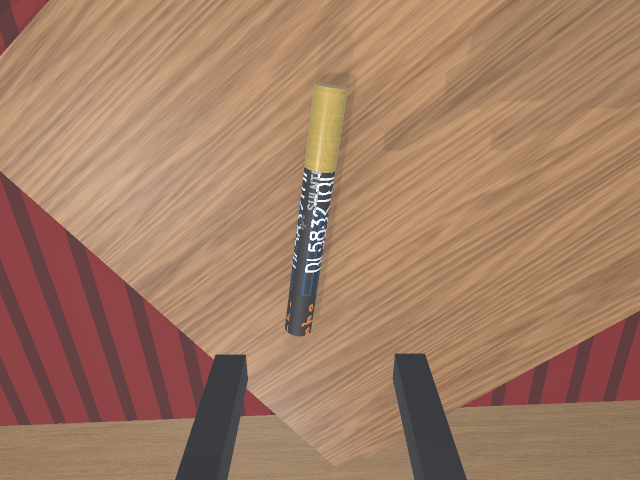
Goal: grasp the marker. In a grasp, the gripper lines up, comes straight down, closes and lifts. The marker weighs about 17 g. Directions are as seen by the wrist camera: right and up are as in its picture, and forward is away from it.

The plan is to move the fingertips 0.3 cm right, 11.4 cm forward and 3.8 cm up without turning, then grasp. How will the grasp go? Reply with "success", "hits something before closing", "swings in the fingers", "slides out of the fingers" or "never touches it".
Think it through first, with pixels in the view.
Open fingertips: [287, 237] and [364, 237]
Their height above the table: 0.5 cm
Way in: clear.
The fingers overlap it by 1.1 cm from their tips.
Width at the pads: 1.5 cm
Once gripped, the pads press on it head-on.
Weight: about 17 g
Center of mass: [312, 221], 1.1 cm horizontally from the middle of where it's gripped
The pads can hold that.
Answer: success

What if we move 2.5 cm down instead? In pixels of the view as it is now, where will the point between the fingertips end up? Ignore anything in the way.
[320, 448]
